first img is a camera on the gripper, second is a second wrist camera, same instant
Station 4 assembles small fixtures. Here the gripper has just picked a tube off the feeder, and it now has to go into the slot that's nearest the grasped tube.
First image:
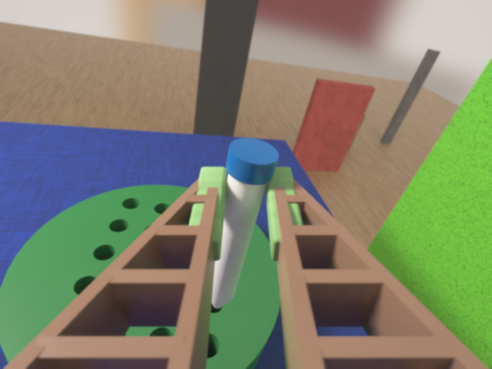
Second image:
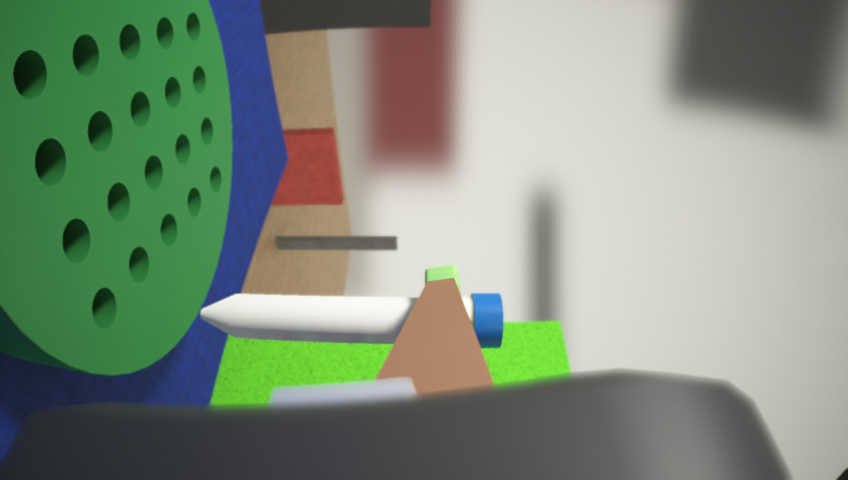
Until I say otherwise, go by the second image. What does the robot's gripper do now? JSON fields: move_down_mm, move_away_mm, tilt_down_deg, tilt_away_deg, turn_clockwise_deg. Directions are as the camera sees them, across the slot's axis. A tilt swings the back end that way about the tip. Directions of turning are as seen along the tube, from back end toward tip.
{"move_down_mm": 0.5, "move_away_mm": -0.7, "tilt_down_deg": 0, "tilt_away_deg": 0, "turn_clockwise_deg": 0}
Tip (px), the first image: (217, 305)
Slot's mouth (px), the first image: (207, 345)
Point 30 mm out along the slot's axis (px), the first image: (214, 317)
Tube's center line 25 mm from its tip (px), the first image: (224, 274)
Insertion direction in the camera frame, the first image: [-0.19, 0.79, 0.58]
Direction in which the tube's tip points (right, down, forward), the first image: [-0.19, 0.79, 0.58]
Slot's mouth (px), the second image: (104, 308)
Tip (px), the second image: (202, 313)
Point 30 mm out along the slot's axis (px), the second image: (174, 313)
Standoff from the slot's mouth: 40.4 mm
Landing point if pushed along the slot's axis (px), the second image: (105, 306)
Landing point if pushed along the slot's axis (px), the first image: (207, 343)
